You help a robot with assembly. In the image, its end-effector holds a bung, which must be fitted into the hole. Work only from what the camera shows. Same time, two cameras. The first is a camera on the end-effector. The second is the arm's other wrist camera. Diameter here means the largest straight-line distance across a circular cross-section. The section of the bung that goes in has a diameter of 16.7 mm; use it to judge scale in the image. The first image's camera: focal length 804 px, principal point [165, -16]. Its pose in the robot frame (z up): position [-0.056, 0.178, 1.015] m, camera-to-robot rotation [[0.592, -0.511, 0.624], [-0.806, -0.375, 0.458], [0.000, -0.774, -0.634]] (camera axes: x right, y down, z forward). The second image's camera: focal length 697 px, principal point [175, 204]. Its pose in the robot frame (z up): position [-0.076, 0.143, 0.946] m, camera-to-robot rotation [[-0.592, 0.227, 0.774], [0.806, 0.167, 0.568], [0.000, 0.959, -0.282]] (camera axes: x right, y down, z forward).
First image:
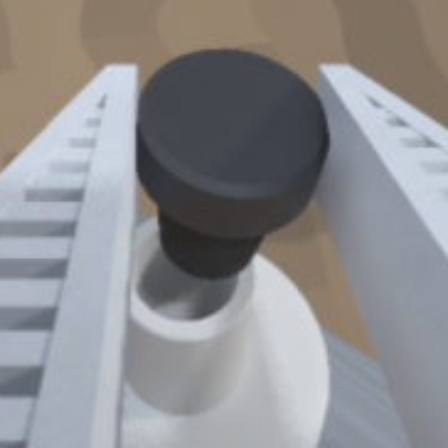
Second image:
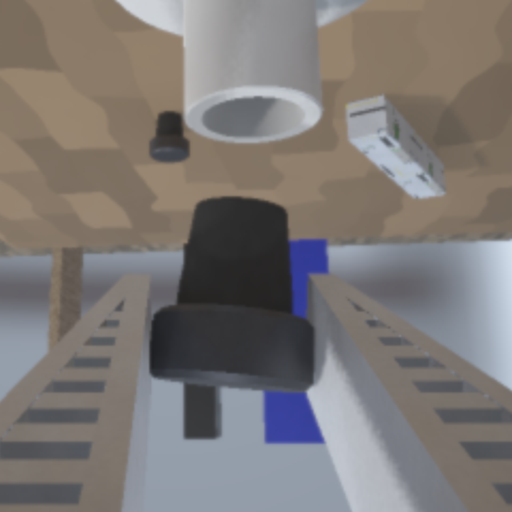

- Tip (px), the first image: [208, 234]
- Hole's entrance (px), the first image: [185, 270]
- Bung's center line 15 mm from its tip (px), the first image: [223, 166]
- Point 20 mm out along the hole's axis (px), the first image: [187, 192]
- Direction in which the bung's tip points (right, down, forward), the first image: [-0.09, 0.77, 0.63]
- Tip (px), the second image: [240, 210]
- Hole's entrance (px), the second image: [252, 118]
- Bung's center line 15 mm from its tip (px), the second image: [233, 309]
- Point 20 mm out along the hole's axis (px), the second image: [256, 237]
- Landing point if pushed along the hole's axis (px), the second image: [237, 106]
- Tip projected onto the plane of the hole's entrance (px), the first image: [204, 298]
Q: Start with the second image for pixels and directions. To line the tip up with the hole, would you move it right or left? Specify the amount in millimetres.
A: 2 mm right
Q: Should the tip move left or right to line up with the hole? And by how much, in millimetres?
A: 2 mm right
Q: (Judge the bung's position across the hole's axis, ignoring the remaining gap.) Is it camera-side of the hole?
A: Yes.
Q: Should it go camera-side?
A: No.
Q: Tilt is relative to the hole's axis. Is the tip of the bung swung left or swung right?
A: It's swung right.
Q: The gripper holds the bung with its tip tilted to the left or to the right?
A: The tip is tilted to the right.
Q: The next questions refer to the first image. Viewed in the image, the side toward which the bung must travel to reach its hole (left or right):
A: Left
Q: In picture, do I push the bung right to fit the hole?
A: No
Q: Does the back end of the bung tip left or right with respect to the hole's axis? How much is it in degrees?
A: 5° right
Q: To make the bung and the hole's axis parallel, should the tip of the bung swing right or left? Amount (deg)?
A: 5° right
